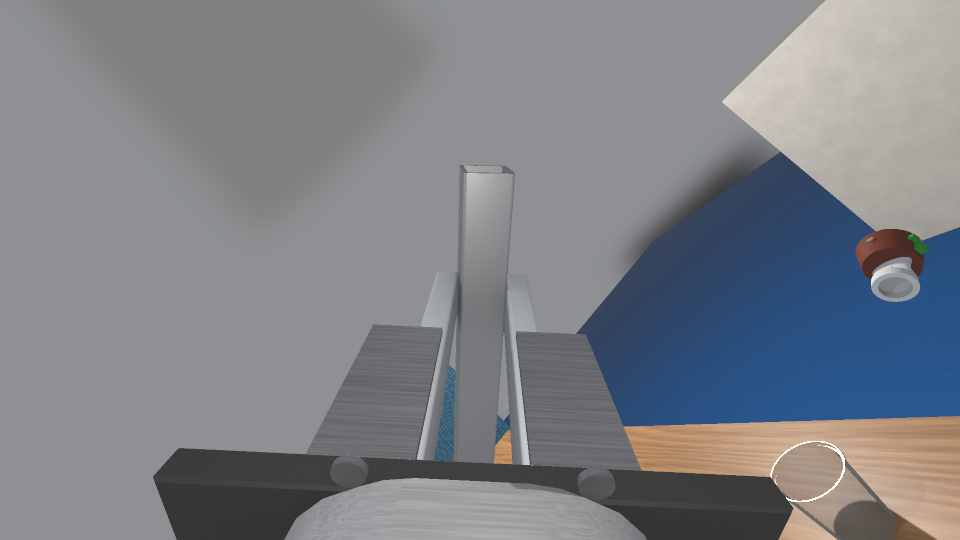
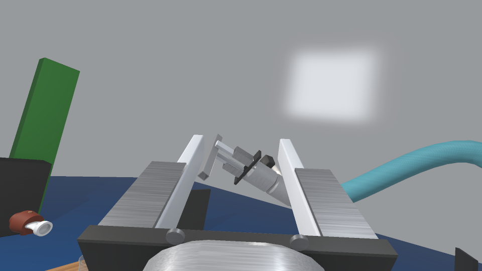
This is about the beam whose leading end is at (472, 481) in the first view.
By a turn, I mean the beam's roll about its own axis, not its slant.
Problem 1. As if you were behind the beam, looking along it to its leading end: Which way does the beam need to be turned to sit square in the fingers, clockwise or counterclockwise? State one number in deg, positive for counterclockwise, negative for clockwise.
-9
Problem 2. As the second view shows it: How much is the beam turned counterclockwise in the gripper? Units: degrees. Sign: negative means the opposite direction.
-9
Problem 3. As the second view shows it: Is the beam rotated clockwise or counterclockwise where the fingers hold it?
Clockwise
